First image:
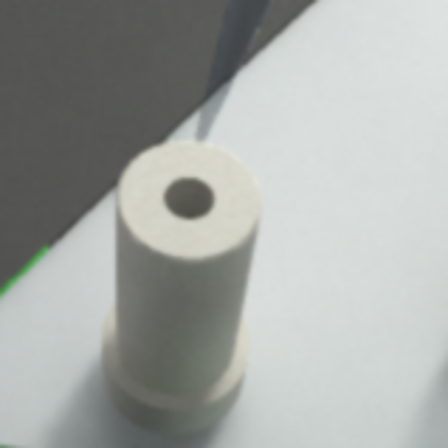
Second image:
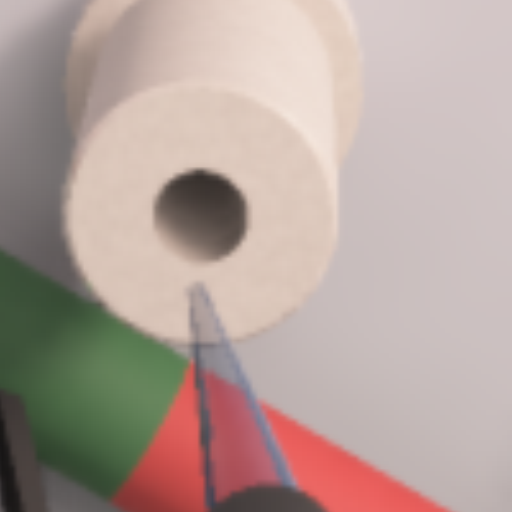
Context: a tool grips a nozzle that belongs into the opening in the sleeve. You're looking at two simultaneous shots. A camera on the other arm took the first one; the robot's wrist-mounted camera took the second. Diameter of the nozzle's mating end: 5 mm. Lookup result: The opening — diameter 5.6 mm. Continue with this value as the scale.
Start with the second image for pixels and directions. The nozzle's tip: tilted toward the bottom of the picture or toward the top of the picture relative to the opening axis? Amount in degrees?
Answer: 5 degrees up
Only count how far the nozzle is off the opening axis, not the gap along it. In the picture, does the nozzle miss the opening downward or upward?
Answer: It misses downward in the picture.
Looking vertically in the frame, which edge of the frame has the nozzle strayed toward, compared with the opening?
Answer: The bottom edge
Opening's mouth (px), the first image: (189, 198)
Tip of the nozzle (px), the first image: (200, 138)
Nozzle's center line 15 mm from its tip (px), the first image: (233, 46)
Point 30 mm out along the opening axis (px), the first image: (205, 12)
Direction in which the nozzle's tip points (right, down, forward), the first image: [-0.13, 0.35, 0.93]
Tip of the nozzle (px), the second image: (196, 290)
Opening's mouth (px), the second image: (200, 216)
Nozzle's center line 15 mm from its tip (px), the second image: (224, 392)
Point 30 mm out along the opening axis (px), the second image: (185, 366)
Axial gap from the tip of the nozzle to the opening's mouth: 12.2 mm
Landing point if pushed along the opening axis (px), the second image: (202, 234)
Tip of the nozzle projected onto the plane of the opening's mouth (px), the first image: (193, 205)
